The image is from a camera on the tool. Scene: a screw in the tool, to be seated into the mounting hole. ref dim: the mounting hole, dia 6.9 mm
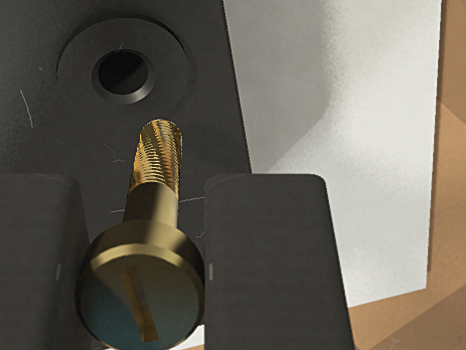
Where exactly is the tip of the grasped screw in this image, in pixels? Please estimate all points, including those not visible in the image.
(160, 138)
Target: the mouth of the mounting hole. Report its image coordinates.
(123, 77)
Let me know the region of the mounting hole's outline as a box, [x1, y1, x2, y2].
[98, 55, 148, 98]
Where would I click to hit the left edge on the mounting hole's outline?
(98, 82)
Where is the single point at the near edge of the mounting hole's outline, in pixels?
(119, 55)
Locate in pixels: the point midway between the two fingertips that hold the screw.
(147, 239)
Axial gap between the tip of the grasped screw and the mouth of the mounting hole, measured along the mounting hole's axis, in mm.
5.1 mm
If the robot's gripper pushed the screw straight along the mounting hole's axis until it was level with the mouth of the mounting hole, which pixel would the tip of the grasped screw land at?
(156, 116)
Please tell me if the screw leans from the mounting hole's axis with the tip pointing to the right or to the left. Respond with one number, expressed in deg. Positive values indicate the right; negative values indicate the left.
7
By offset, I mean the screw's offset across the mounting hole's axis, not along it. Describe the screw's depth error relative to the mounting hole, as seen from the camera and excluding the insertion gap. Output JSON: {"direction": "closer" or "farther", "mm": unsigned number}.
{"direction": "farther", "mm": 7.5}
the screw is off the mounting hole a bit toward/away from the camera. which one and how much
away, 7.5 mm
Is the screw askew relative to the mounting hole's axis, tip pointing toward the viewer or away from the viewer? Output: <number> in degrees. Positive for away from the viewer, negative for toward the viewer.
17
